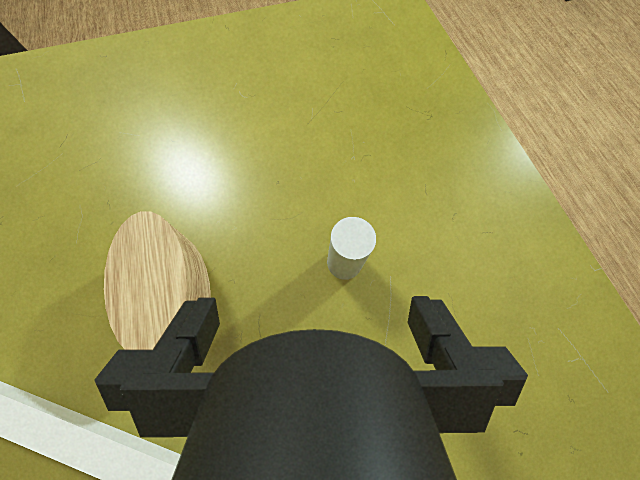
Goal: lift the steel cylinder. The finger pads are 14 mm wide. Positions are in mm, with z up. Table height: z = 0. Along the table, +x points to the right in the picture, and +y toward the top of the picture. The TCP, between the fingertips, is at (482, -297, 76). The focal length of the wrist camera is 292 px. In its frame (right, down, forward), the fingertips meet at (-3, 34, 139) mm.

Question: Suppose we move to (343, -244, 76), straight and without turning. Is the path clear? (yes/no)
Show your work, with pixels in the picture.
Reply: Path of the gripper's tip: (314, 310) to (51, 208)
Height above the table: 76 mm to 76 mm
Nothing is in the way.
Answer: yes

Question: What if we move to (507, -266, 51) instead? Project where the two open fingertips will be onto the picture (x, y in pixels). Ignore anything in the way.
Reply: (278, 263) and (431, 263)

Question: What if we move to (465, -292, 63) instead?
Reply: (192, 305) and (367, 304)

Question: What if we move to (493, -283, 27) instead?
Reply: (260, 298) and (401, 298)
